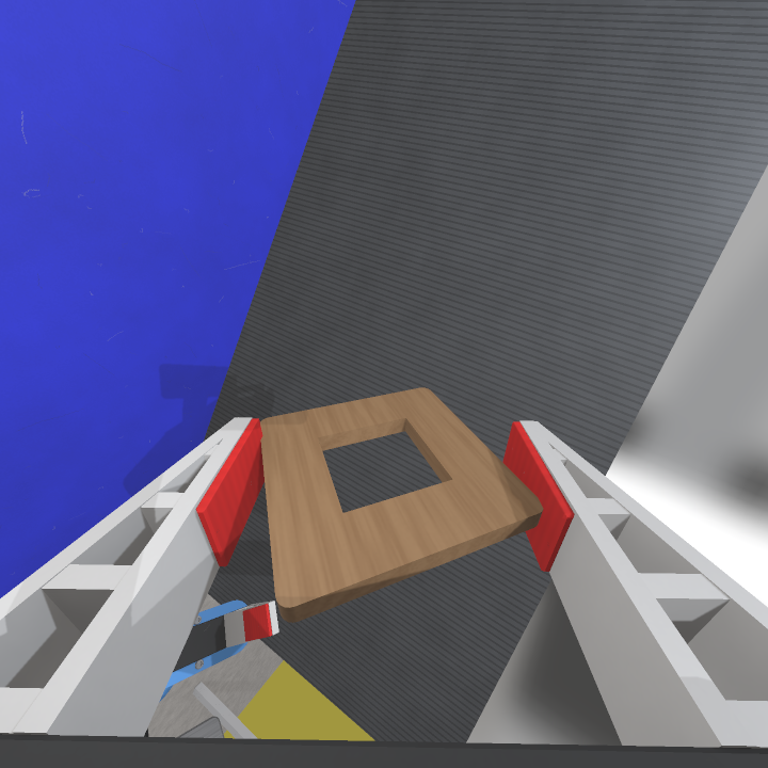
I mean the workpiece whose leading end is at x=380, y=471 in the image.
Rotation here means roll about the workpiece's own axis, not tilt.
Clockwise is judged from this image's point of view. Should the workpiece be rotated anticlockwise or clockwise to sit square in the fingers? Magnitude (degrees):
22° clockwise
